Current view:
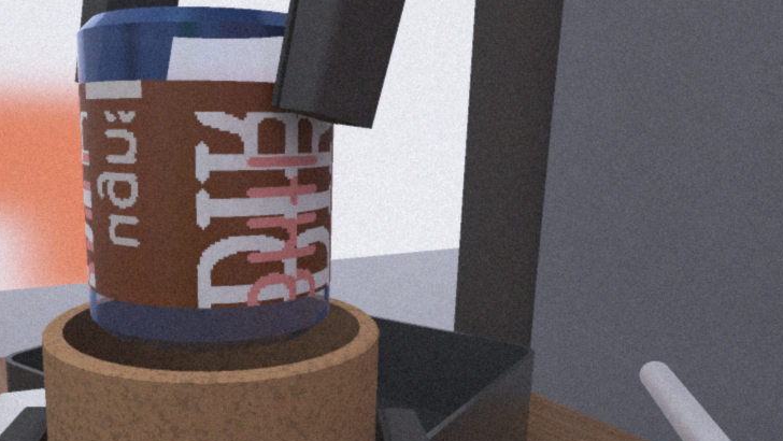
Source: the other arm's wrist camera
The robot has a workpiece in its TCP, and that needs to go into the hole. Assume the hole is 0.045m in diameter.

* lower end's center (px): (212, 318)
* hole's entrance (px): (214, 321)
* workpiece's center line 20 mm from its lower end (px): (210, 190)
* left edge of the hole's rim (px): (65, 323)
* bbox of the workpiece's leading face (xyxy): [105, 293, 315, 351]
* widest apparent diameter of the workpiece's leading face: 211 px
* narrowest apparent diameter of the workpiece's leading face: 58 px
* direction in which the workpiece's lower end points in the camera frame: [-0.01, 0.98, 0.20]
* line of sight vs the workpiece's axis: 74 deg
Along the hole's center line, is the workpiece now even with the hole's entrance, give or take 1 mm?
yes
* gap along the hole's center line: 0 mm
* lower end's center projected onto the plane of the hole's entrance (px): (212, 319)
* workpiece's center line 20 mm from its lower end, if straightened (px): (210, 189)
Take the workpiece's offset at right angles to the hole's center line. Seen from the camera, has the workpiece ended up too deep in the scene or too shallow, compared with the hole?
Too deep
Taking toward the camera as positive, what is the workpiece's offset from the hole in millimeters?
-1 mm
